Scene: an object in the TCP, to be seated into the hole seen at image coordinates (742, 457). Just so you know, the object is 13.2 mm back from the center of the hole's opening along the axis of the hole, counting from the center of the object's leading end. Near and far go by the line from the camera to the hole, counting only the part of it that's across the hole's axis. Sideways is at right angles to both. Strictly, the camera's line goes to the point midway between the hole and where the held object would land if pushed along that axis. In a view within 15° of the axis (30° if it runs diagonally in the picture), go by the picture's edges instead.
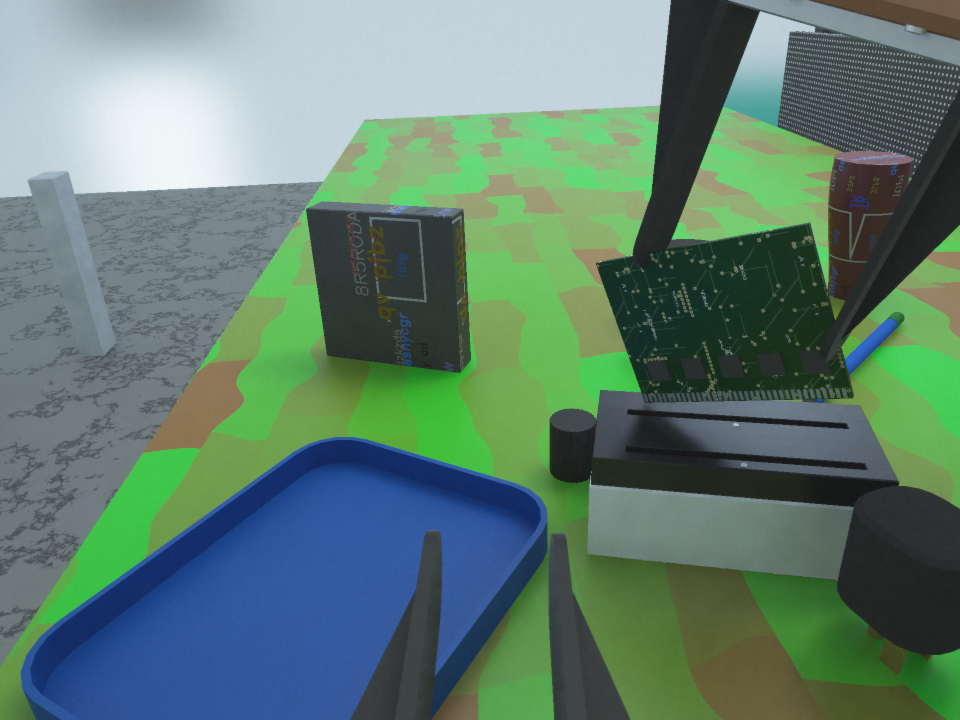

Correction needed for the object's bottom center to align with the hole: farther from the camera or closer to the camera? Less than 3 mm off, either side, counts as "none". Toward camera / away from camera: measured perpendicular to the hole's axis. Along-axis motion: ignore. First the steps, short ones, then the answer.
Bottom at [739, 400], hole at [742, 457]
Gap along the axis ≈ 13.2 mm
Pushed straight in, it lands at [735, 432]
Its miss has a component of 23.6 px farther from the camera
Scale that way ≈ 1.5 px/mm
Offset = 23.6 / 1.5 = 15.7 mm
Answer: Closer
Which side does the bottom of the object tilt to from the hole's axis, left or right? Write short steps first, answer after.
Bottom at [739, 400]
50 mm back along its center line: [698, 269]
If it were straight, that would be at [756, 263]
The difference has a component of 56.8 px left
At about 3.23 px/mm, that's 56.8 / 3.23 = 17.6 mm
Its tail end leans asin(17.6 / 50) = 21° that way, so its bottom points right
Answer: Right
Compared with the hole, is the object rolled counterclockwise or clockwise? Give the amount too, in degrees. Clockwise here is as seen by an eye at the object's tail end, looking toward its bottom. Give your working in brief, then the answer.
Across its bottom, its midline runs from [649, 402] to [848, 397]
Matched to the hole, that would run from [638, 424] to [849, 372]
So it's rolled about 27° clockwise
Answer: Clockwise, 27°
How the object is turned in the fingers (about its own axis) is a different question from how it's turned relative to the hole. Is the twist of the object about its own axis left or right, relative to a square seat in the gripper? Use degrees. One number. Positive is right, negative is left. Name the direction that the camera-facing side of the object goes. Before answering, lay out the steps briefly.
Across its bottom, its midline runs from [649, 402] to [848, 397]
Square in the fingers, that would run from [655, 395] to [843, 405]
So it's rolled about 7° right
Answer: +7
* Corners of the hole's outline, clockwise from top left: [626, 445], [864, 463], [867, 469], [625, 451]
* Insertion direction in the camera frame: [0.04, 0.90, 0.44]
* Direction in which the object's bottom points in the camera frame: [0.37, 0.88, 0.30]
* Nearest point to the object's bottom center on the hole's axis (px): [746, 423]
